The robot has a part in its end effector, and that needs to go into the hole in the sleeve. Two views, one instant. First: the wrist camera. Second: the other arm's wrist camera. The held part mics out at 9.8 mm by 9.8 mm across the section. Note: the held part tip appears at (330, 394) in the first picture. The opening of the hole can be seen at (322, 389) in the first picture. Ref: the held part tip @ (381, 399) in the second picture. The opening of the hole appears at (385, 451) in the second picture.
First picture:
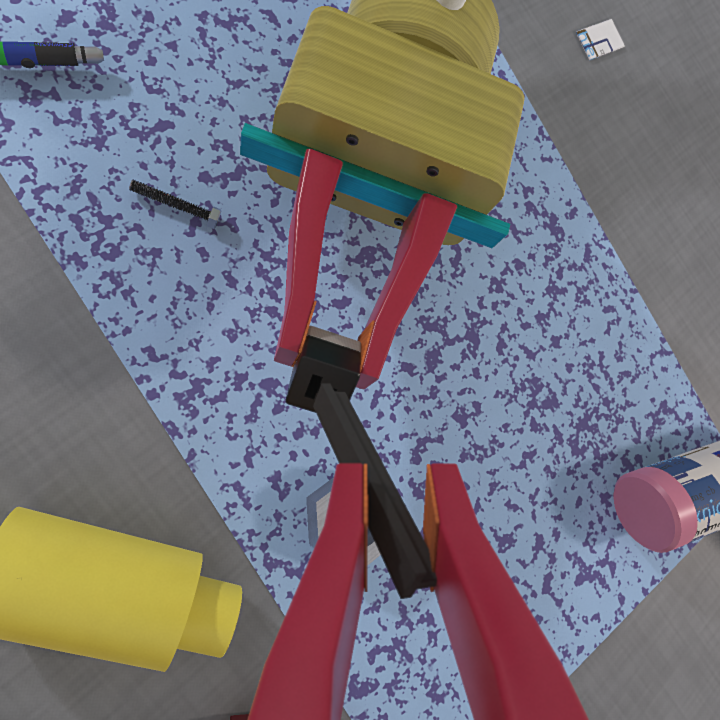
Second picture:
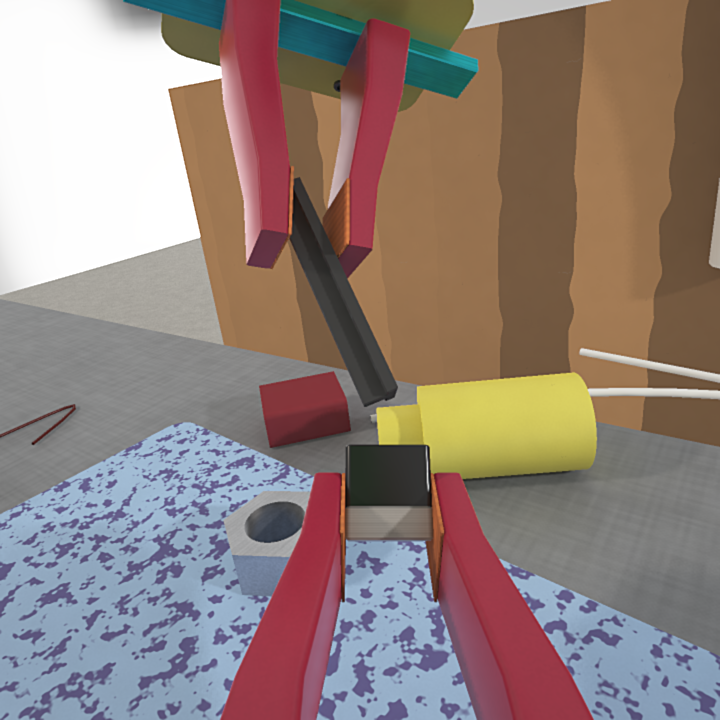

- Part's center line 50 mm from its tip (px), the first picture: (388, 510)
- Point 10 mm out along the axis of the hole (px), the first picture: (319, 405)
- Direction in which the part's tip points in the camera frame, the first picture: [-0.35, -0.59, 0.73]
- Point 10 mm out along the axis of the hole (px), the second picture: (385, 416)
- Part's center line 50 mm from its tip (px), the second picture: (313, 251)
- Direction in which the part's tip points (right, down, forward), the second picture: [0.40, 0.87, -0.28]
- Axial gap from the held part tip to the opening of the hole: 13.0 mm
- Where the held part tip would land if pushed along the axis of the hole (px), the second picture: (381, 446)
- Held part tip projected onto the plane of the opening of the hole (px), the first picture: (332, 373)
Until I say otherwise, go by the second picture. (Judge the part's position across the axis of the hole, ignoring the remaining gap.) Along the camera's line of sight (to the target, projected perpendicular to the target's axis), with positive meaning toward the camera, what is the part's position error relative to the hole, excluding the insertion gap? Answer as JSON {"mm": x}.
{"mm": 7.9}
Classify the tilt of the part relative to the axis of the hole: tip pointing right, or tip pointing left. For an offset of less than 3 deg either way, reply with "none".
Right
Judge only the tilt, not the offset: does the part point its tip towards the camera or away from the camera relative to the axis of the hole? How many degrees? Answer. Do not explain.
Away, 2 deg
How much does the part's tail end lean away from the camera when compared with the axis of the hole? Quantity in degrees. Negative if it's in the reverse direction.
-2
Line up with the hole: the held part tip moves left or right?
Right
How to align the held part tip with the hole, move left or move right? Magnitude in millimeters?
Right, 1.1 mm
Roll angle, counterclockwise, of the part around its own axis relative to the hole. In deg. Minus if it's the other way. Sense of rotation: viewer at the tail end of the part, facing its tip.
1
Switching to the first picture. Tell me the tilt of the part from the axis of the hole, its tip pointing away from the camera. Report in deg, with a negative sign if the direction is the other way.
-4
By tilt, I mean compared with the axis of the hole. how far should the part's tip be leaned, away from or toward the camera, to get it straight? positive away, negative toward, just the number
+4°
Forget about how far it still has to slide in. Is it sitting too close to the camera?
Yes
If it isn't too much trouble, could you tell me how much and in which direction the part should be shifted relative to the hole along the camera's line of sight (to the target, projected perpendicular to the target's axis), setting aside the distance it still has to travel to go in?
7.3 mm away from the camera
